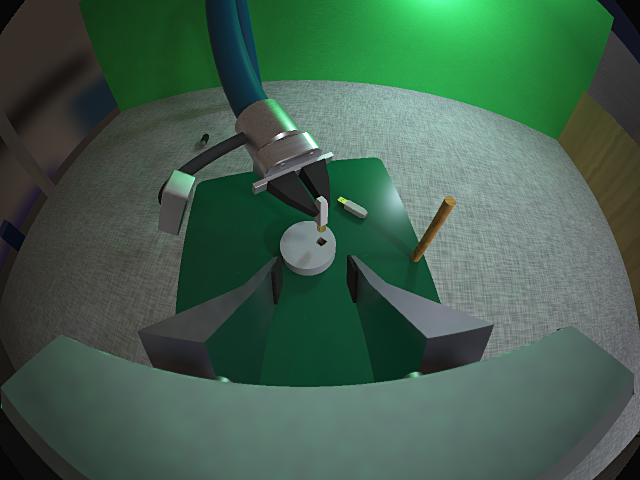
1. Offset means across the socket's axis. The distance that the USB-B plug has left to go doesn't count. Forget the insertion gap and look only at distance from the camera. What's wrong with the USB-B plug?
Too far from the camera.
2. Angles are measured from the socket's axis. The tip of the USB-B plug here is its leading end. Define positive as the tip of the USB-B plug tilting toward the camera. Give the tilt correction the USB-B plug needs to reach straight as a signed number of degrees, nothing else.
-8
